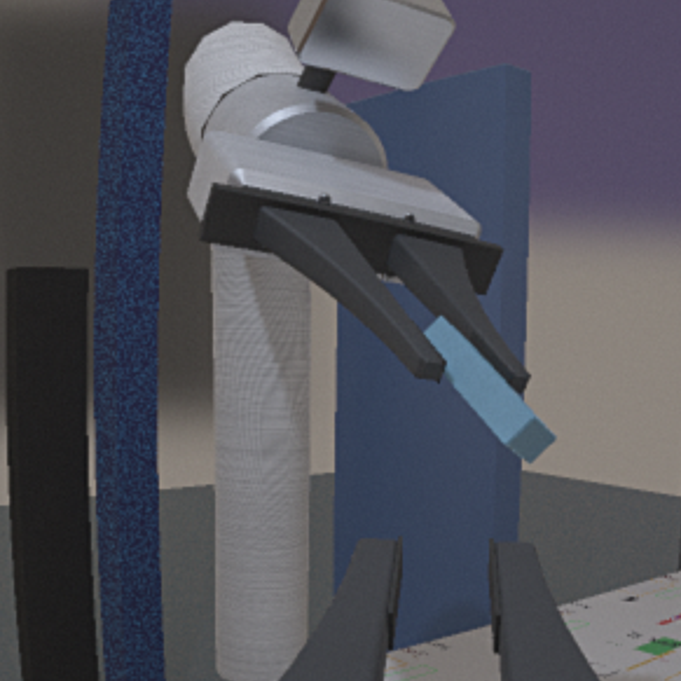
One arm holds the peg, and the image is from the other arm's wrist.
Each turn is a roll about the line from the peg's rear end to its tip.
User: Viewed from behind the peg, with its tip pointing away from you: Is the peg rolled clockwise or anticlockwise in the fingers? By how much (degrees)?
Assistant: anticlockwise, 30°
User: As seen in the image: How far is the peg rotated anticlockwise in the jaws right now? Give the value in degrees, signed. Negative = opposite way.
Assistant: -30
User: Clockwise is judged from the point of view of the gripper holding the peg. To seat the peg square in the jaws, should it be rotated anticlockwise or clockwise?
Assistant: clockwise
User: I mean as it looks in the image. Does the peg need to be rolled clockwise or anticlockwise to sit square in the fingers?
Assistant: anticlockwise
